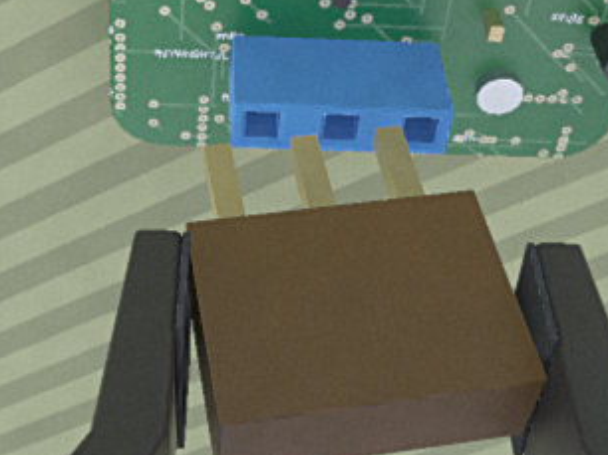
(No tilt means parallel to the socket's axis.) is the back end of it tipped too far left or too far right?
right
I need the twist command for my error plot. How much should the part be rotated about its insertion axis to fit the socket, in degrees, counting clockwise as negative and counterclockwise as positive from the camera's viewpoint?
-2.1°
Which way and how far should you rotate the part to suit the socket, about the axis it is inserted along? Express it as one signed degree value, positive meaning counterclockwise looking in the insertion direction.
-2.1°
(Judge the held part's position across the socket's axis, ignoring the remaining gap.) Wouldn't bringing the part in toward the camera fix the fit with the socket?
No
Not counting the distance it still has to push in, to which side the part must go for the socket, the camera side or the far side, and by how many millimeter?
To the far side, 9.0 mm.
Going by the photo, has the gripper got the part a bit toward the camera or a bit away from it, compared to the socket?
A bit toward the camera, 9.0 mm.
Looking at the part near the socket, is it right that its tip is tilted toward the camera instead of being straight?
Yes
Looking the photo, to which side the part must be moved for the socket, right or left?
Right
